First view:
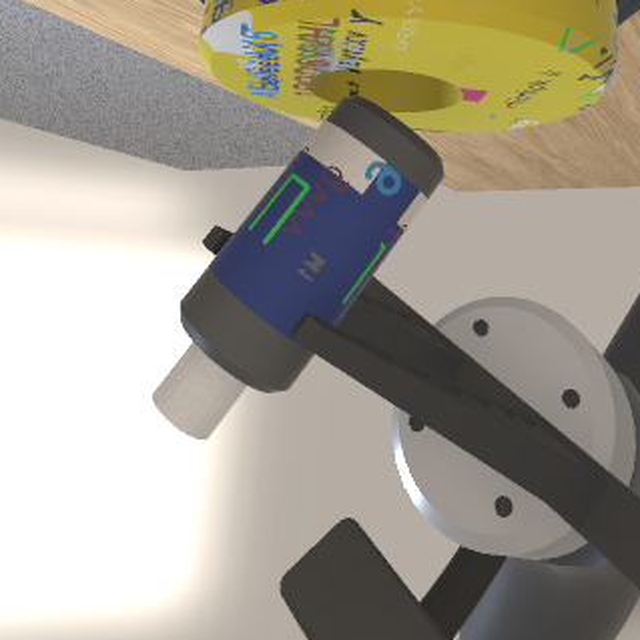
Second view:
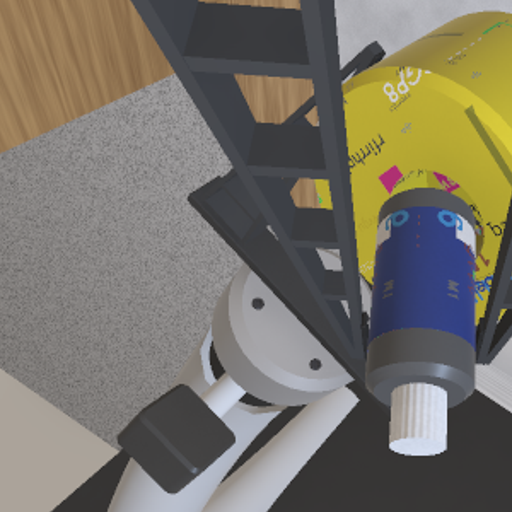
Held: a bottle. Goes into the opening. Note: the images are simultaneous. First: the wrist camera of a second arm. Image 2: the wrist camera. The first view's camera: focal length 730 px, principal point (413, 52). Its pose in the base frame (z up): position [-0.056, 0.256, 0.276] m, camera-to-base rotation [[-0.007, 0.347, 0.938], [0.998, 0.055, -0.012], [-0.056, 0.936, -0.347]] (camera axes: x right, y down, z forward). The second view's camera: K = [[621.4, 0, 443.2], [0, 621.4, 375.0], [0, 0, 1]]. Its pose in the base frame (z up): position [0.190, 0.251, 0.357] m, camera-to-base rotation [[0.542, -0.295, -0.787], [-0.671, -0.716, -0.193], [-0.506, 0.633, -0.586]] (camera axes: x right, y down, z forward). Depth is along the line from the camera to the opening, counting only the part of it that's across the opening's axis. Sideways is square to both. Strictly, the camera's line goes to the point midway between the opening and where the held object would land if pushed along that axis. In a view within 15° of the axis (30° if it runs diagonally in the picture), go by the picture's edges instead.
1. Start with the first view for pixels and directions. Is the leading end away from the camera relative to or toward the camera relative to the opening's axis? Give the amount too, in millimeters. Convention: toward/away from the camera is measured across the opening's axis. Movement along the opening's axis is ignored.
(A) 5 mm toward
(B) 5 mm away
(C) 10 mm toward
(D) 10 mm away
B
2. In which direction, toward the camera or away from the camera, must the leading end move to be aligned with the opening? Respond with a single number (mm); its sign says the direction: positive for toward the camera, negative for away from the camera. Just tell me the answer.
+5
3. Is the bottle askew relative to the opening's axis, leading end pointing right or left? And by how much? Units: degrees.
33° right
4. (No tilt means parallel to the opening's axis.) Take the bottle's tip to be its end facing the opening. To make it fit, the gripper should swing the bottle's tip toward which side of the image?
Left
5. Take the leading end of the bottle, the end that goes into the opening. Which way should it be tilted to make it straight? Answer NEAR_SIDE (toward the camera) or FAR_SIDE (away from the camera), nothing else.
FAR_SIDE
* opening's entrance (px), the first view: (385, 92)
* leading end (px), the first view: (399, 129)
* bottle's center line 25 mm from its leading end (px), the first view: (314, 239)
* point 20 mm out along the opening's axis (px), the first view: (377, 202)
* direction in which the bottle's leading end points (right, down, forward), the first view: [0.60, -0.77, 0.23]
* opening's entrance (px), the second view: (435, 222)
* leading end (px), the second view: (426, 215)
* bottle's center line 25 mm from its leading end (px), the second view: (423, 300)
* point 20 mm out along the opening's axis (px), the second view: (394, 261)
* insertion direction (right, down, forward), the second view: [0.49, -0.63, 0.60]
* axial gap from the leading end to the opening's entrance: 6 mm
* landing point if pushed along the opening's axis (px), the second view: (438, 204)
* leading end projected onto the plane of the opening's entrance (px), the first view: (401, 100)
